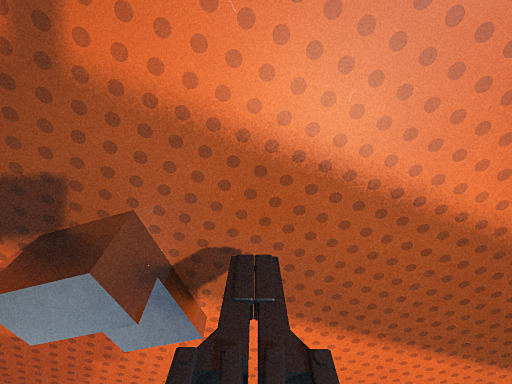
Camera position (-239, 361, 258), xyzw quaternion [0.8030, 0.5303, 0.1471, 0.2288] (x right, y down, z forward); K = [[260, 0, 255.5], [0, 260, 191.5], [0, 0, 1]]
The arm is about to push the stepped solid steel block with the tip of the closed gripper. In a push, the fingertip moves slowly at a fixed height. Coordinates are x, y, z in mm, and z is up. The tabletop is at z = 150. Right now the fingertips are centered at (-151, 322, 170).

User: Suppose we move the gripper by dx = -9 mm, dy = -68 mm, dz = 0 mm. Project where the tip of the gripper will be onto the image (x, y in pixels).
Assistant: (128, 288)

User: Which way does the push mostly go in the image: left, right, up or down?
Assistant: left

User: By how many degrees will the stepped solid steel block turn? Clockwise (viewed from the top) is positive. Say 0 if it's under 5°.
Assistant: 0

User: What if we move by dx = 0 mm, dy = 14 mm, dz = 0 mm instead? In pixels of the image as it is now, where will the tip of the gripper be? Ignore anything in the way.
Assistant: (280, 256)

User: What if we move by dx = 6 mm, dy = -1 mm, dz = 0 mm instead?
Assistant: (257, 273)

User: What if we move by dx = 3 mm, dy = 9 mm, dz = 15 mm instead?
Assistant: (276, 291)
